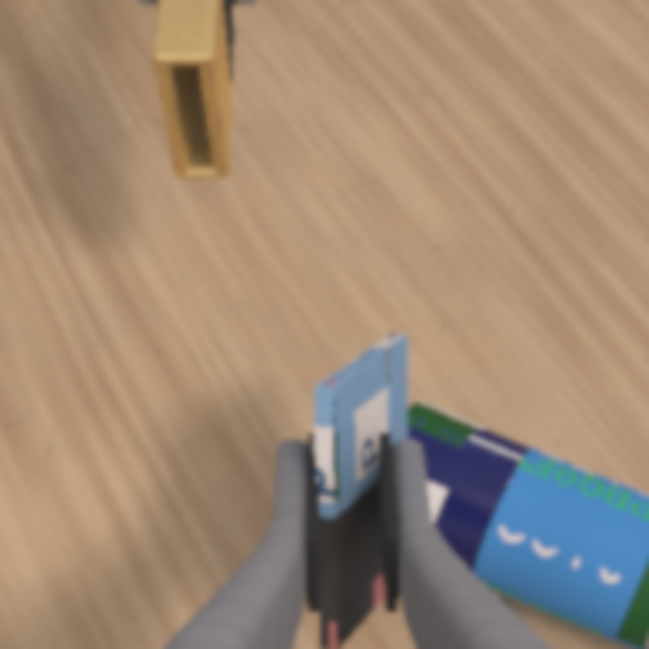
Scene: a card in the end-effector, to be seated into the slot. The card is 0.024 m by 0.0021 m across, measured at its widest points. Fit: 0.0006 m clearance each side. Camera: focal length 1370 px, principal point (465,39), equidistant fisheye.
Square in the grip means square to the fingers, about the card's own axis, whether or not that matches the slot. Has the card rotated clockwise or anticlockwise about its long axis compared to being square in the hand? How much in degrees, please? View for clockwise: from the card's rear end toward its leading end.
22° anticlockwise

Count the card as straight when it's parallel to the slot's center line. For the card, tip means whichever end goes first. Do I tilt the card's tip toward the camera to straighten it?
No.

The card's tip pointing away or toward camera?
toward

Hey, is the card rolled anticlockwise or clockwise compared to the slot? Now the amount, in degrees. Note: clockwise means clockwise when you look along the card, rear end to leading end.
23° anticlockwise

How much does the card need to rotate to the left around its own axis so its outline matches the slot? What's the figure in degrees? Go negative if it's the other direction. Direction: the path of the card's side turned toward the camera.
-23
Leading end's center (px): (363,357)
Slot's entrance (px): (193,123)
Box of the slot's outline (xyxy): [170, 67, 213, 172]
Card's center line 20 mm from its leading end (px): (365,519)
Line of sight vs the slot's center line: 59°
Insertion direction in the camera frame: [-0.06, -0.82, 0.57]
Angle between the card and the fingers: 80°
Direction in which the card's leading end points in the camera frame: [0.01, -1.00, -0.04]
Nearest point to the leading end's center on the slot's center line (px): (182,361)
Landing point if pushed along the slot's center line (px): (357,118)
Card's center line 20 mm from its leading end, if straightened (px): (369,526)
